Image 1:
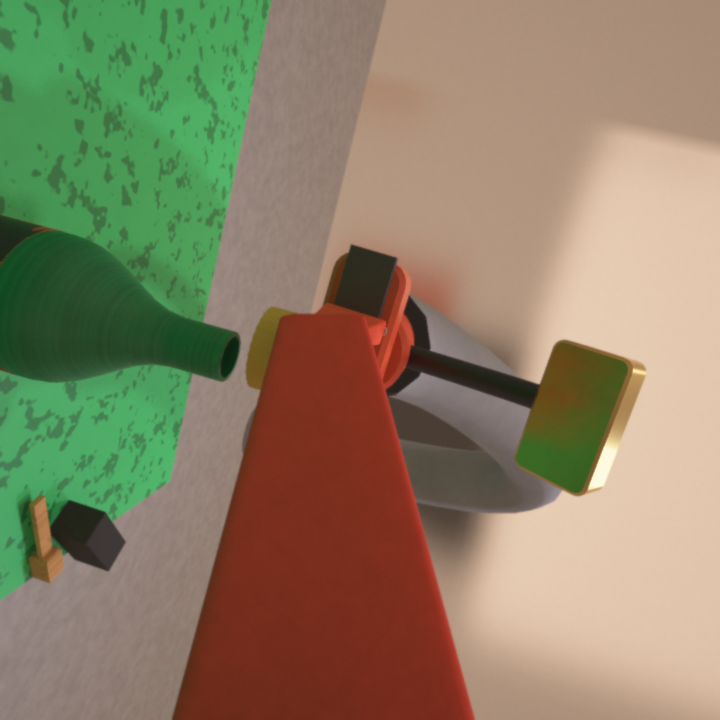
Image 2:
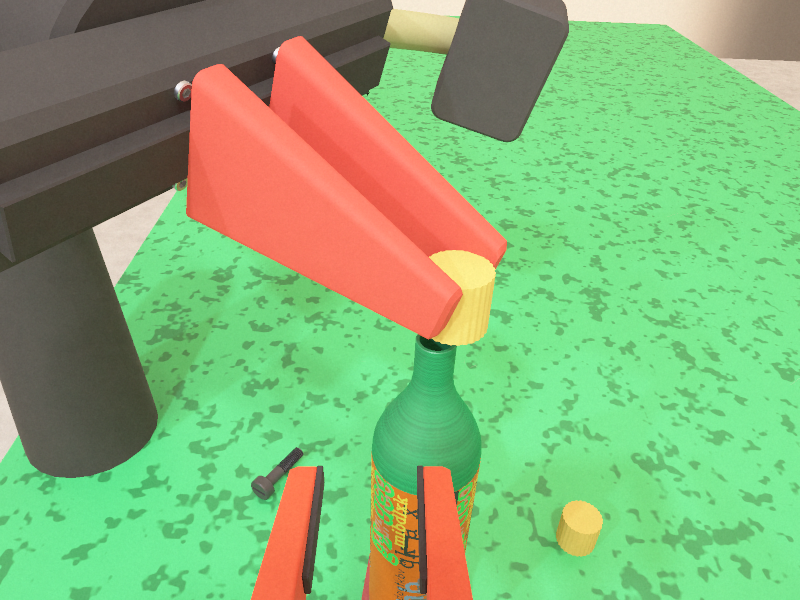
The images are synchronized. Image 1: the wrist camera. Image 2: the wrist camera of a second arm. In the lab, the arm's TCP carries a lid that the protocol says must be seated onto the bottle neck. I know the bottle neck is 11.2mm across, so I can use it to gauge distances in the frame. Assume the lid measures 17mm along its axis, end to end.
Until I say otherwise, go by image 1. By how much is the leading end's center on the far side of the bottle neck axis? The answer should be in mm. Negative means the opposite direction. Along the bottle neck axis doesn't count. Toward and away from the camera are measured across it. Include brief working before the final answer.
Image 1: leading end at [262, 347], bottle neck at [230, 357]
Image 2: leading end at [453, 323], bottle neck at [436, 339]
Let g be the gap along the axis, d the offset away from image 1's camera, and s the offset downward in image 1
s ≈ -4.0 mm
In image 1 it looks 5.9 mm out along the axis: 0.94 g + 0.33 d + 0.01 s = 5.9
In image 2 it looks 4.6 mm out along the axis: 0.78 g - 0.62 d + 0.06 s = 4.6
Solving: g = 6.3 mm, d = 0.1 mm
Answer: 0.1
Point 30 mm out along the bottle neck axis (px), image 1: [364, 395]
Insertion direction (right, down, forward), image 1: [-0.96, -0.27, 0.12]
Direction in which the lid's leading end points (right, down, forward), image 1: [-0.96, -0.27, 0.12]
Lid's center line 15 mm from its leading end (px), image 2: [458, 275]
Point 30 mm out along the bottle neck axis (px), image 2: [445, 242]
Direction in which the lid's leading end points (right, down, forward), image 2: [-0.04, 0.81, 0.58]
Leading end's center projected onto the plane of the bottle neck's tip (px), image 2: [451, 342]
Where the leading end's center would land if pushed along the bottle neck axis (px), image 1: [235, 339]
